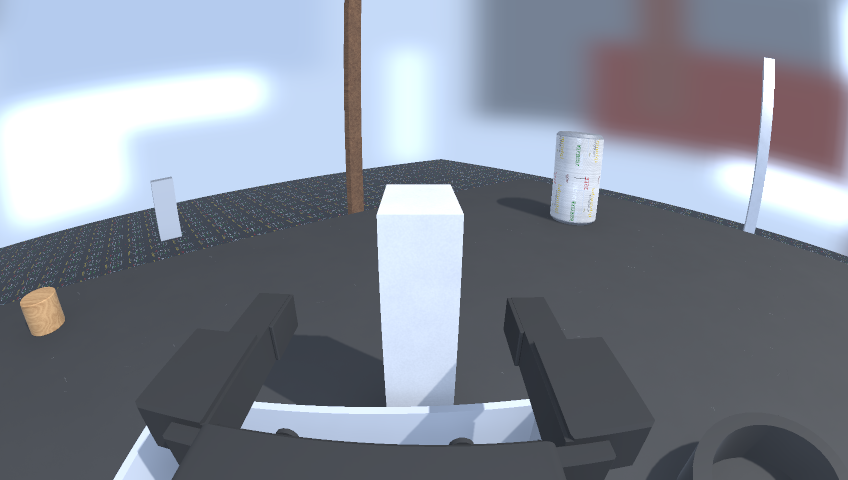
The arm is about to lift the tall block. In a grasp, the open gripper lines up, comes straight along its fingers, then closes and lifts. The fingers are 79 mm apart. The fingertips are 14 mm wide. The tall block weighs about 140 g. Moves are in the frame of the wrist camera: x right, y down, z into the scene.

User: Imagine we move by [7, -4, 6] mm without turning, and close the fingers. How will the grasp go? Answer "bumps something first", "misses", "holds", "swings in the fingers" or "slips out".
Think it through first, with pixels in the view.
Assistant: Open fingertips: [317, 297] and [519, 299]
Their height above the table: 77 mm
Way in: clear.
The fingers overlap it by 11 mm from their tips.
Width at the pads: 27 mm
Once gripped, the pads press on it head-on.
Weight: about 140 g
Center of mass: [419, 324]
The pads can hold that.
Answer: holds
